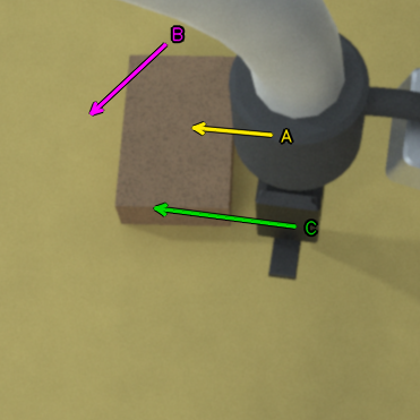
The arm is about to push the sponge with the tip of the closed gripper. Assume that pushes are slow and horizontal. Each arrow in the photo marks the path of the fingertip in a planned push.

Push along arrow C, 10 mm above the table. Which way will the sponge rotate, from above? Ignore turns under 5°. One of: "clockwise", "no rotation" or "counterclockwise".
clockwise
